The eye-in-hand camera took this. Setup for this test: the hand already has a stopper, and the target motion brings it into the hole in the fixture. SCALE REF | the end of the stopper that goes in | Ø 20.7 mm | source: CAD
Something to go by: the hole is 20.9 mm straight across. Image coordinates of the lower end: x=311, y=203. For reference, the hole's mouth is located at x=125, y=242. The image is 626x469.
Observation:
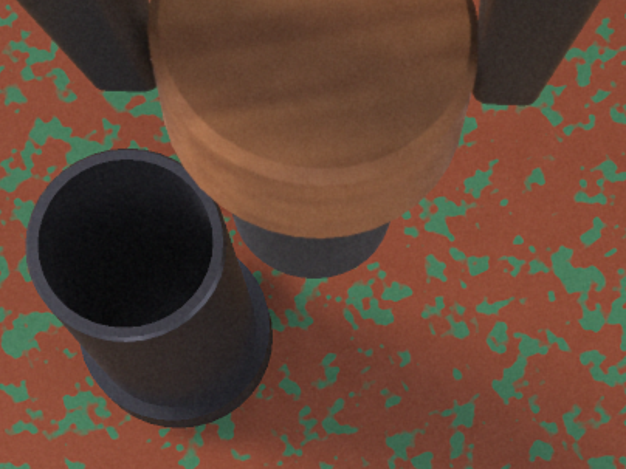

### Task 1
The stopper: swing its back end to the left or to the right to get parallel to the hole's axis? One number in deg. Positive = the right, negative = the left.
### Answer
-5.2

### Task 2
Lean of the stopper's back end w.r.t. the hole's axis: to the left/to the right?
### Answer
right

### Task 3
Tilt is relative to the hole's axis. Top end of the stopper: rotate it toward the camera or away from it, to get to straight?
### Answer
Toward

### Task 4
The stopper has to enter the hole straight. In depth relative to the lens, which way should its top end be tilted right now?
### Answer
Toward the lens

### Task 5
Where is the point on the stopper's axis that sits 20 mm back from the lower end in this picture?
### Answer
x=314, y=104

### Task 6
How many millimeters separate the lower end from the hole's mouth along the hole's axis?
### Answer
7.4 mm

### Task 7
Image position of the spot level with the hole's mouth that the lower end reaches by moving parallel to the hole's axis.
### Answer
x=315, y=229

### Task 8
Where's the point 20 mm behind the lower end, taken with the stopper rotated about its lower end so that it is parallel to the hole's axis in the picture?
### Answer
x=299, y=116

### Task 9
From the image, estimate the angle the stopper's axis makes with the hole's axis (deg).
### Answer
5.6
